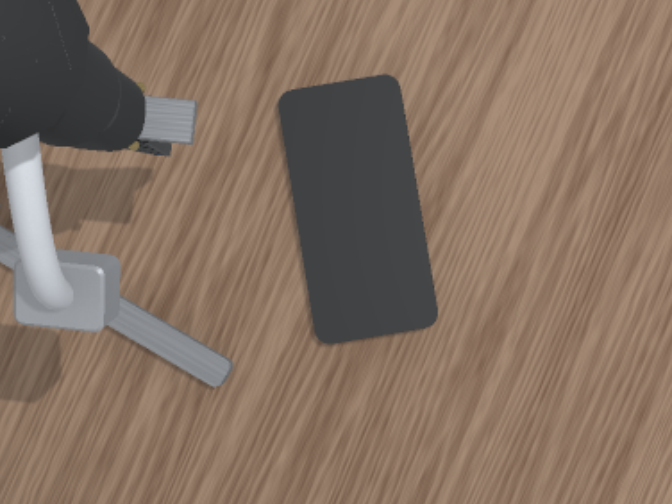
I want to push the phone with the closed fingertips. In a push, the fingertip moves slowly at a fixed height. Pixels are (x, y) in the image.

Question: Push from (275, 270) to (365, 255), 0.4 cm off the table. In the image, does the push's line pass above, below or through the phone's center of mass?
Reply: Below it

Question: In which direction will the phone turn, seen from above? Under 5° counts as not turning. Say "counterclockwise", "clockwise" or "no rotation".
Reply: counterclockwise
